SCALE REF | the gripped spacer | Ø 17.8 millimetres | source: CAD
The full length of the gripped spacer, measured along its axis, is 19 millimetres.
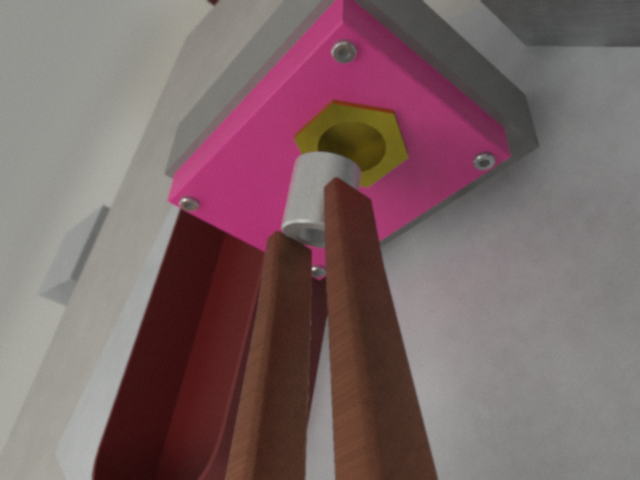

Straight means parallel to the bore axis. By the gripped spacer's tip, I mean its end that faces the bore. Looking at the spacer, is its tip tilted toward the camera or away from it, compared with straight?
toward
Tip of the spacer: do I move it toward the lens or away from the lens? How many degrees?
Away from the lens, 18°
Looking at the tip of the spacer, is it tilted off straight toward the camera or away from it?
Toward
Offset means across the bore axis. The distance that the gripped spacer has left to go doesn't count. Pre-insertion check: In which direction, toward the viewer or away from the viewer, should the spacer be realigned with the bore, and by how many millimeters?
Away from the viewer, 4.6 mm
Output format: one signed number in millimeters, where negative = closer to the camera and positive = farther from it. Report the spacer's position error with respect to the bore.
-4.6
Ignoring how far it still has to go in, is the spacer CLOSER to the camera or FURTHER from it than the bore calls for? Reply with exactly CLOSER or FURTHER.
CLOSER
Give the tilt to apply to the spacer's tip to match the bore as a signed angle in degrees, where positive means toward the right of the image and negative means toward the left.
-8°
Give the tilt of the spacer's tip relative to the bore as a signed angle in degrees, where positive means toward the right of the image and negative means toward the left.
+8°
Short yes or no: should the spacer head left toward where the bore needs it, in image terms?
No
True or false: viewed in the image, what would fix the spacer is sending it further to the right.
True
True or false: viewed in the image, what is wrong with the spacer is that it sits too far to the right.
False
